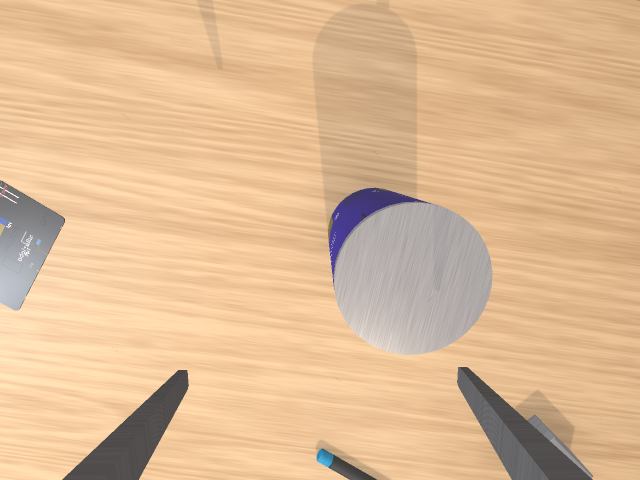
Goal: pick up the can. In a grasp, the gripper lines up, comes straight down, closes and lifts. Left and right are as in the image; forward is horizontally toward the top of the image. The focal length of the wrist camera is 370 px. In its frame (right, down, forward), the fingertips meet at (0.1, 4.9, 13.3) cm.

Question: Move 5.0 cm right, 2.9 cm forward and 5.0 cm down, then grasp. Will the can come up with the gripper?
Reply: Yes

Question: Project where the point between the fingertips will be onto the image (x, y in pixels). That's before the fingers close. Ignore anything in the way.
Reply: (426, 262)

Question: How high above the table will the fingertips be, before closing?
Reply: 9.8 cm

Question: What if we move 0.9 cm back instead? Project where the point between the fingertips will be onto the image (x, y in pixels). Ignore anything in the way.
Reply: (322, 398)

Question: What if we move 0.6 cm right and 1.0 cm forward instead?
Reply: (339, 351)

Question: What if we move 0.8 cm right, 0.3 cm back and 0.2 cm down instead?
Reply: (344, 379)

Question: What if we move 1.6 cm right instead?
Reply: (366, 376)

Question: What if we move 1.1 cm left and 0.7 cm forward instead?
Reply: (290, 359)

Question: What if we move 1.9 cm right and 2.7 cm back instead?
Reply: (373, 442)

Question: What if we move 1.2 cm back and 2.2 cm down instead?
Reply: (322, 373)
